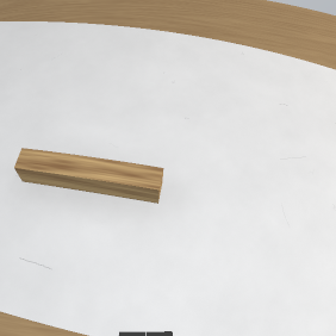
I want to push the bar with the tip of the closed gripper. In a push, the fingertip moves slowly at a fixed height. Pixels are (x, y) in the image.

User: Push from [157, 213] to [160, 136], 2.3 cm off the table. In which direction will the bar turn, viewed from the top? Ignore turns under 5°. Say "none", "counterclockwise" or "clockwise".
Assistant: counterclockwise
